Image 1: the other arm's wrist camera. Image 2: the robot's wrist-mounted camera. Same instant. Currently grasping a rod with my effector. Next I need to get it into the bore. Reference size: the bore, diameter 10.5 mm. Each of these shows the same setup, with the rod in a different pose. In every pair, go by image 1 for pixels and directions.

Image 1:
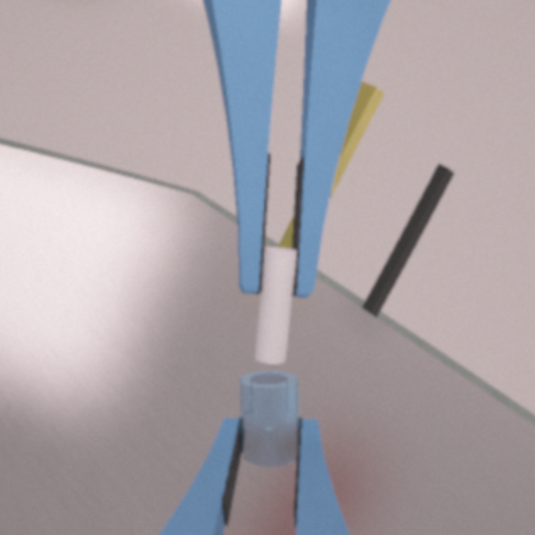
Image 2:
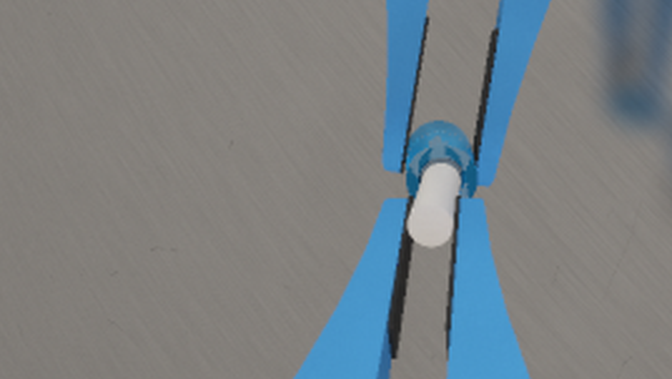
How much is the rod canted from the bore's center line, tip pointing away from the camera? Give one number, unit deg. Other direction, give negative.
1
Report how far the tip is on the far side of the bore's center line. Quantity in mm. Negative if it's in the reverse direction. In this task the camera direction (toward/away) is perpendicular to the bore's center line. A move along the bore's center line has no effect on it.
-1
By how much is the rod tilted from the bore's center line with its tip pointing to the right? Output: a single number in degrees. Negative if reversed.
-6
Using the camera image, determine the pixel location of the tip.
[270, 359]
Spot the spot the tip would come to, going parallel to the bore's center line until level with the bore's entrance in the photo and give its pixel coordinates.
[270, 380]

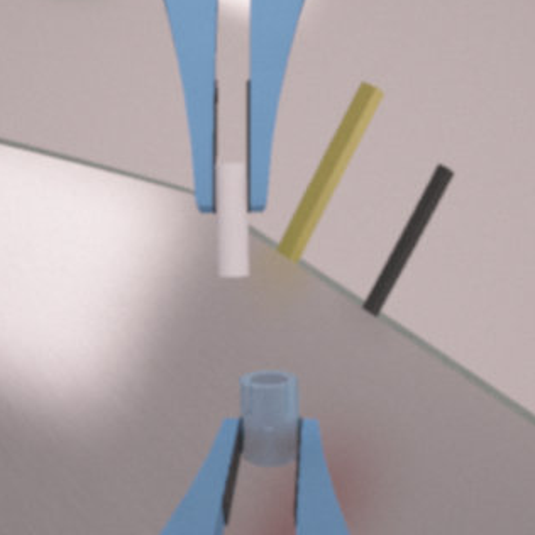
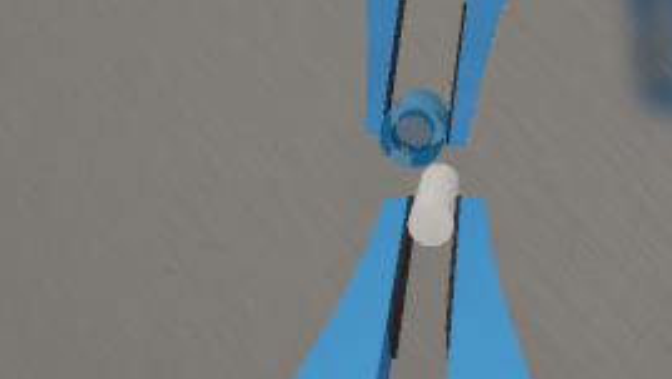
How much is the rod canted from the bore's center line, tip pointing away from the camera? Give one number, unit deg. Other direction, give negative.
0
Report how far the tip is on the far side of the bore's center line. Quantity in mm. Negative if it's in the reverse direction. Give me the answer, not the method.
4
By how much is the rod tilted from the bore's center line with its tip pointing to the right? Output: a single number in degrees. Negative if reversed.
1
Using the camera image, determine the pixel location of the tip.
[233, 274]
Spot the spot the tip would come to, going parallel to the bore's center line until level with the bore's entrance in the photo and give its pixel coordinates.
[236, 375]

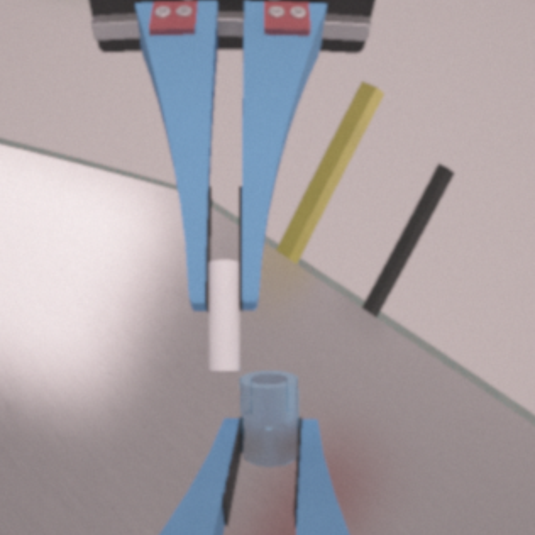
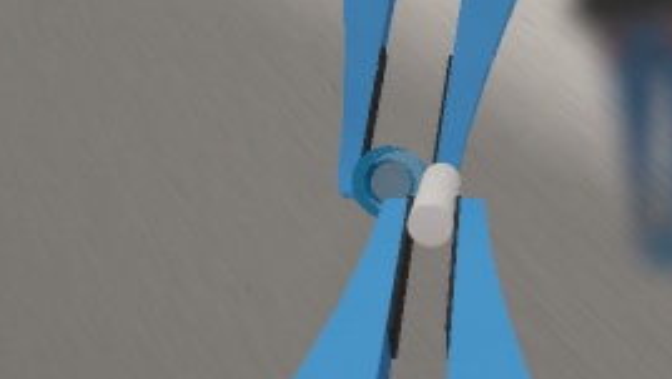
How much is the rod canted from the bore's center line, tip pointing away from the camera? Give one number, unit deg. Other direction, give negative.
-16
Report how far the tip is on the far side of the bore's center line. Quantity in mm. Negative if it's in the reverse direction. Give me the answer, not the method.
0
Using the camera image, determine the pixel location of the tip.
[224, 370]
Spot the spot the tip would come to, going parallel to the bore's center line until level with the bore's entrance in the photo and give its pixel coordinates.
[225, 380]

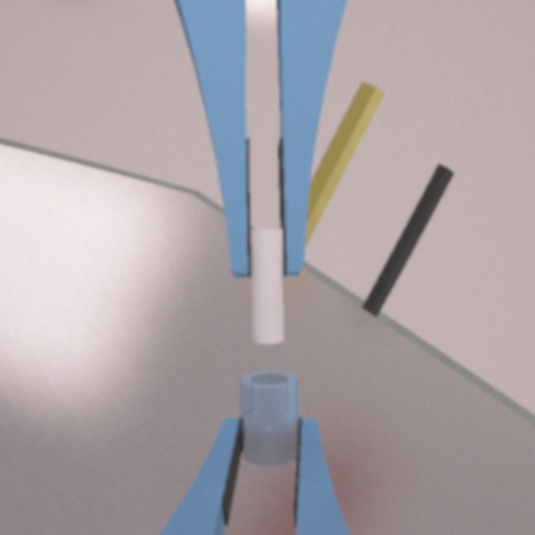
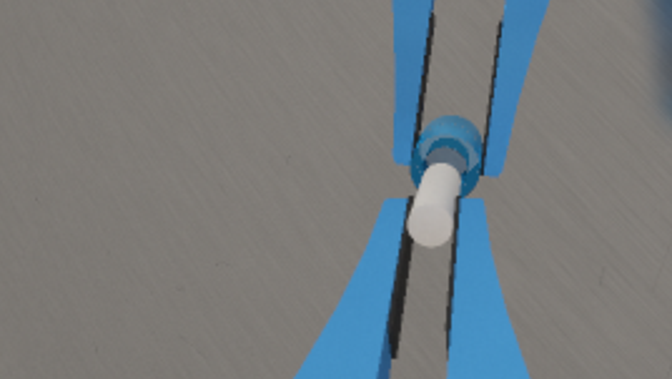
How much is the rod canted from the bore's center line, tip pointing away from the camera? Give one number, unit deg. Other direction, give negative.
0
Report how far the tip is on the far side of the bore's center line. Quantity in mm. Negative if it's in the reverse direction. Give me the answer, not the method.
0
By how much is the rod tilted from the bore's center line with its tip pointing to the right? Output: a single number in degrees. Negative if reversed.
0
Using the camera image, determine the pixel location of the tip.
[268, 340]
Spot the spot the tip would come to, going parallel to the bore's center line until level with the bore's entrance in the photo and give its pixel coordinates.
[268, 378]

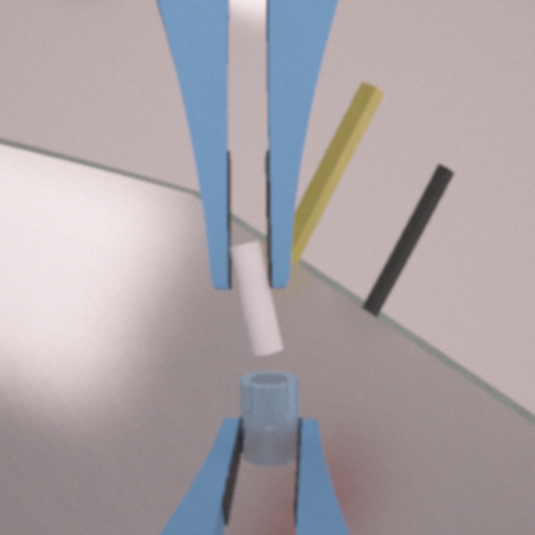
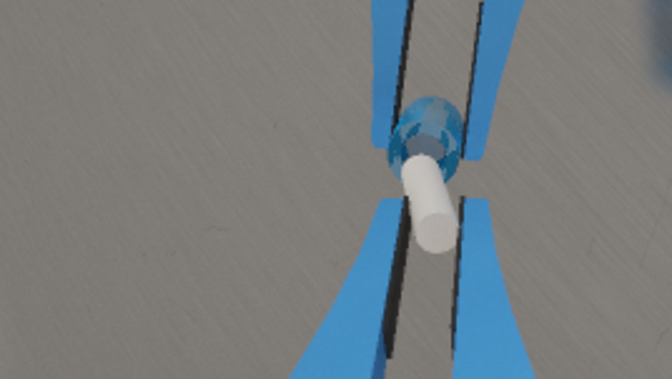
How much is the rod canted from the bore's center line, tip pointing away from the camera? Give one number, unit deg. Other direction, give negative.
-3
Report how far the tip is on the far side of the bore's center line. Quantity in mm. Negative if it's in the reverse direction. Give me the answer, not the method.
2
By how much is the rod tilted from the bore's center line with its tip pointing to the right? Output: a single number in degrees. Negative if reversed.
11
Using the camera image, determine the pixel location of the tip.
[267, 351]
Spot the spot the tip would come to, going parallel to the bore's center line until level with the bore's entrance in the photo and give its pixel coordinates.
[268, 377]

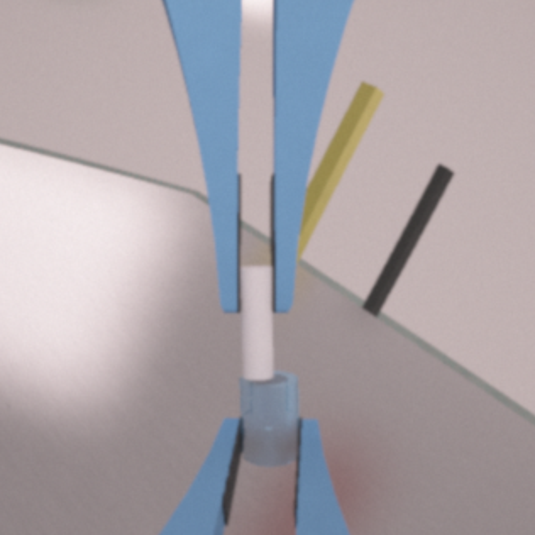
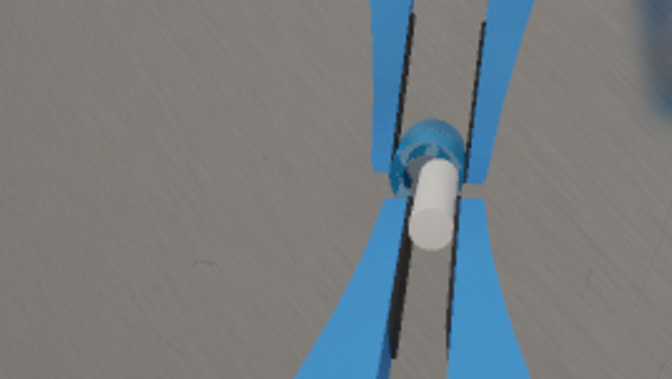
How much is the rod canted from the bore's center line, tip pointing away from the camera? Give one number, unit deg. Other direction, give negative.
-2
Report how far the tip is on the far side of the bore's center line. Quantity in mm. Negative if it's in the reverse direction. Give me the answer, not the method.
-1
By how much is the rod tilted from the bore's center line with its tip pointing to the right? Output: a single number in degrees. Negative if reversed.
0
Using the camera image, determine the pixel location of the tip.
[258, 376]
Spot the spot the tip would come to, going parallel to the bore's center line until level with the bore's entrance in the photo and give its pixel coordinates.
[258, 379]
